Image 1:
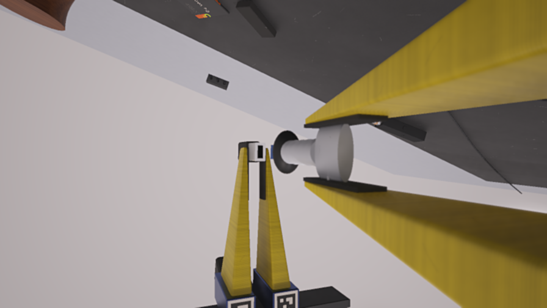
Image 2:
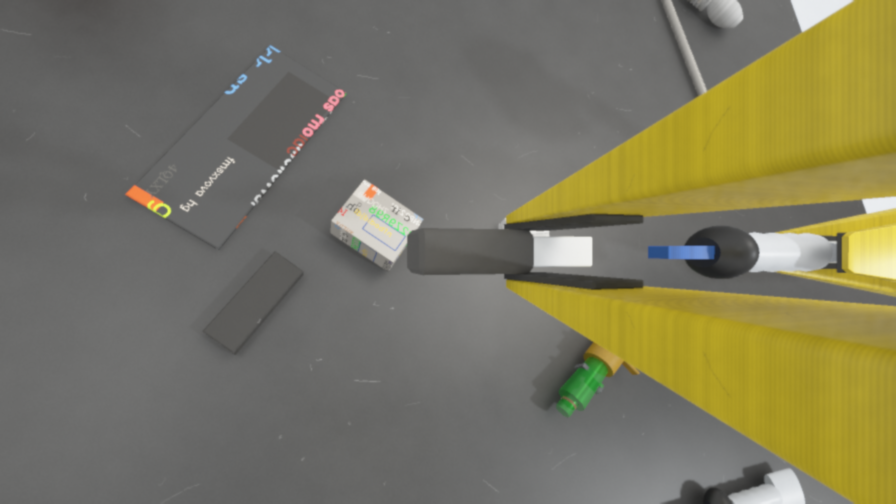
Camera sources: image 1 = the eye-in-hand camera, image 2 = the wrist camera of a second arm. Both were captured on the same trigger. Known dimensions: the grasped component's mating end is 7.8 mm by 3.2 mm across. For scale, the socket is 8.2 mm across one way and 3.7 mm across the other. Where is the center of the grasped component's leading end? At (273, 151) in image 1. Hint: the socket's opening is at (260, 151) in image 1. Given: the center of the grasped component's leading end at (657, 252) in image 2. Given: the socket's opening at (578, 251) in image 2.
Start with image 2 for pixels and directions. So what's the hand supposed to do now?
It's lined up and straight, so slide it straight in.
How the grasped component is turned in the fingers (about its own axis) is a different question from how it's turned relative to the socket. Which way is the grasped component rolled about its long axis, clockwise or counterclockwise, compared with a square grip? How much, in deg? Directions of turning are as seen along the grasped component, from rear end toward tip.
0°
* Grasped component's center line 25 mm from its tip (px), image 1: (291, 152)
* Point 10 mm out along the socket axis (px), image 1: (265, 151)
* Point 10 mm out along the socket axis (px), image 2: (613, 251)
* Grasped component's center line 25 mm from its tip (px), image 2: (735, 252)
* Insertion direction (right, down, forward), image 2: [-0.96, 0.00, -0.28]
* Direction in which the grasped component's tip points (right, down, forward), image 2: [-0.96, 0.00, -0.28]
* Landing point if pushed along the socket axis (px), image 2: (578, 252)
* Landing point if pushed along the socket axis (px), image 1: (260, 151)
